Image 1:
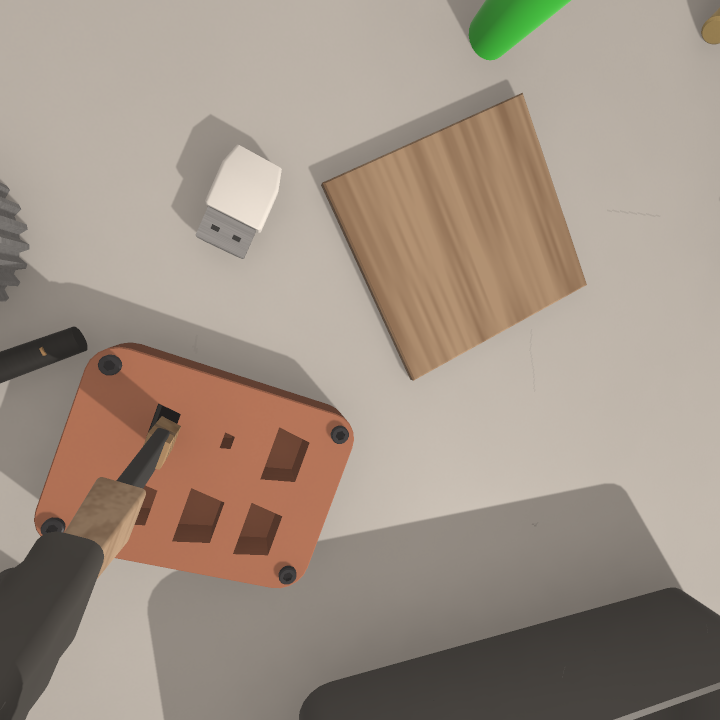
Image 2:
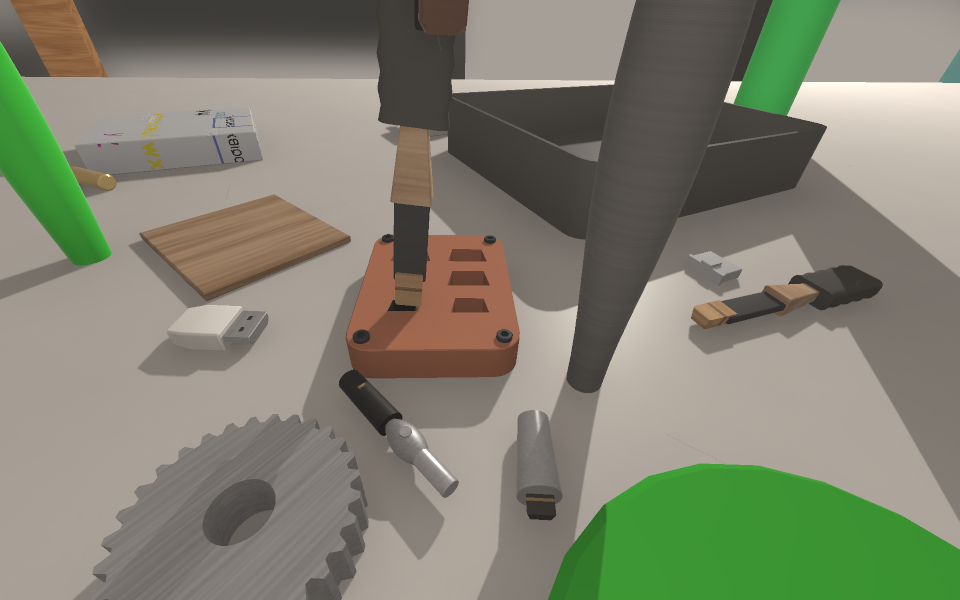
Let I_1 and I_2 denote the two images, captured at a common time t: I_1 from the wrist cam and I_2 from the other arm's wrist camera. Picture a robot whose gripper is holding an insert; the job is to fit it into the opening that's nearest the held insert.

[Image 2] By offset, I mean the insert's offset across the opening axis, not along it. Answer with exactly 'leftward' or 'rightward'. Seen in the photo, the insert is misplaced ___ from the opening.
rightward
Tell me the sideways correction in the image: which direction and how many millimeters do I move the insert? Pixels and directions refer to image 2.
Left, 2.2 mm
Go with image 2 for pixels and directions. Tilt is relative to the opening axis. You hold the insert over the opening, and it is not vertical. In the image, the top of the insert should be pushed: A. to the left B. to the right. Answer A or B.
A
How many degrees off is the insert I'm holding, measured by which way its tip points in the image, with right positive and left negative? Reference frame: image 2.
-4.9°
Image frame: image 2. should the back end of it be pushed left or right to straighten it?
left
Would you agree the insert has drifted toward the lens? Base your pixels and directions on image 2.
No
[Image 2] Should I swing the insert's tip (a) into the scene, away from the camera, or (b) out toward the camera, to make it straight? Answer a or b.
b
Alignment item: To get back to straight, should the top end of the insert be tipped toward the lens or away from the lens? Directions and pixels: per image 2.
The top end should be tipped 3.7° away from the lens.
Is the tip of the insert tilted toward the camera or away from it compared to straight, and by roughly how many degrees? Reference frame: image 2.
Away from the camera, 3.7°
